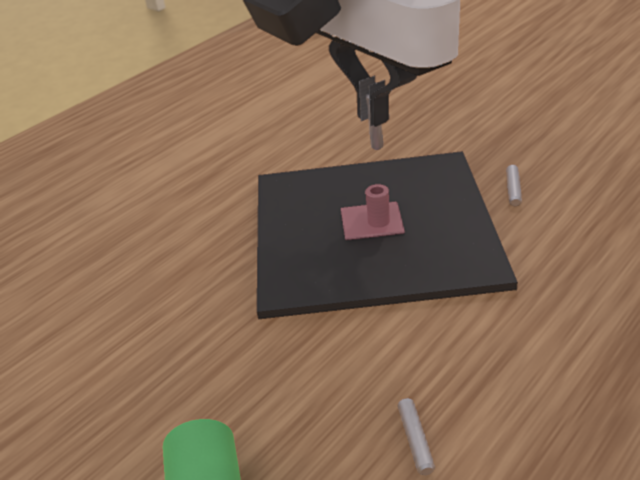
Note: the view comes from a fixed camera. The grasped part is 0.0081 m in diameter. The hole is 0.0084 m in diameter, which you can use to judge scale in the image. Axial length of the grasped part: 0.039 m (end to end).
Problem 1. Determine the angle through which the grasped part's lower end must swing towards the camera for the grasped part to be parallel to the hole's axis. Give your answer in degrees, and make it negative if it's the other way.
2
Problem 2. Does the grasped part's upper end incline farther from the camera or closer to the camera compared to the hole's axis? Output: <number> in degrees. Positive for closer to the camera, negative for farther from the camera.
2
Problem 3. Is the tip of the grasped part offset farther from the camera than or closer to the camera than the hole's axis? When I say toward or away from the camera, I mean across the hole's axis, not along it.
Farther
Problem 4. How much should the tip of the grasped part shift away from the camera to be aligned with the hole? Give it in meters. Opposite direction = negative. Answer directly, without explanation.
-0.0369
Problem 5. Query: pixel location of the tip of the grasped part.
(377, 147)
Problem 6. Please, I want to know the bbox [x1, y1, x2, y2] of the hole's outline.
[370, 186, 383, 194]
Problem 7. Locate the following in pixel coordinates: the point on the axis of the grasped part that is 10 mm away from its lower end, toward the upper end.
(376, 134)
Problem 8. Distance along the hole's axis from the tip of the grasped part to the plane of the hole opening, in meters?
0.0079 m
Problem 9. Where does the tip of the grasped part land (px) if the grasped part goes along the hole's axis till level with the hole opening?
(378, 158)
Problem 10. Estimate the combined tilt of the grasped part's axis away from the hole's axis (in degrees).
3
